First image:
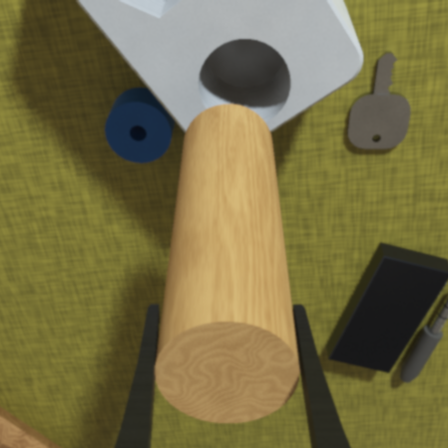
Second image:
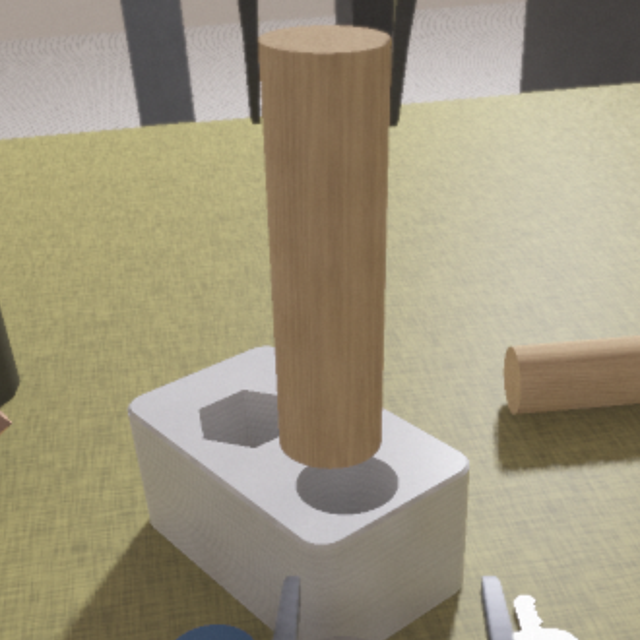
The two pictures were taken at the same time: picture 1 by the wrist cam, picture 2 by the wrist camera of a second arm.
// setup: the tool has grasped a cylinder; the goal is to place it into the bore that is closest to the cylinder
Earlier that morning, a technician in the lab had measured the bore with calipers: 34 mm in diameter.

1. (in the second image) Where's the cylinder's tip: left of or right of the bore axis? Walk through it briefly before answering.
Tip at [330, 440], bore at [347, 482]
Gap along the axis ≈ 25.2 mm
Pushed straight in, it lands at [334, 506]
Its miss has a component of 14.1 px left
Scale that way ≈ 3.1 px/mm
Offset = 14.1 / 3.1 = 4.5 mm
Answer: Left

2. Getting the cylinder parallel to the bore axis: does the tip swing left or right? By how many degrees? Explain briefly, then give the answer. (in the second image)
Tip at [330, 440]
50 mm back along its center line: [328, 283]
If it were straight, that would be at [322, 285]
The difference has a component of 6.0 px right
At about 3.71 px/mm, that's 6.0 / 3.71 = 1.6 mm
Its rear end leans asin(1.6 / 50) = 2° that way, so its tip points left
Answer: Right, 2°

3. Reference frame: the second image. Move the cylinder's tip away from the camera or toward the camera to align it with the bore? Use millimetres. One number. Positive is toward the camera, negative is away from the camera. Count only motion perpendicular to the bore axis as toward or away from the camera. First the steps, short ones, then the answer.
The second image: tip at [330, 440], bore at [347, 482]
The first image: tip at [227, 146], bore at [244, 85]
Let g be the gap along the axis, d the offset away from the second image's camera, and s the offset to the right in the second image
s ≈ -4.6 mm
In the second image it looks 13.1 mm out along the axis: 0.81 g + 0.59 d + 0.01 s = 13.1
In the first image it looks 20.6 mm out along the axis: 0.38 g - 0.93 d + 0.02 s = 20.6
Solving: g = 25.0 mm, d = -12.0 mm
Answer: -12.0

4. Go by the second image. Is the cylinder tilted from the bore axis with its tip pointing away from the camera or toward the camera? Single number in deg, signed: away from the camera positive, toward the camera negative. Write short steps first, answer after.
If it were straight, the cylinder would be seen about 56° from end-on
It's seen about 57° from end-on
Its rear end leans 57 - 56 = 1° away from the camera, so its tip points toward the camera
Answer: -1
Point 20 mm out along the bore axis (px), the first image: [243, 107]
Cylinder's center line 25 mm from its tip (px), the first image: [227, 181]
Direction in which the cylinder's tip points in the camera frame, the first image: [0.03, -0.60, 0.80]
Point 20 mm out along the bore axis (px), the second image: [345, 431]
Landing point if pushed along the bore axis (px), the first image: [230, 115]

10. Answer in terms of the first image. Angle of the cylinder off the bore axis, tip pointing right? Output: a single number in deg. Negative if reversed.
-2

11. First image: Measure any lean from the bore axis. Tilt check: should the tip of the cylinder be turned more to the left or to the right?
right
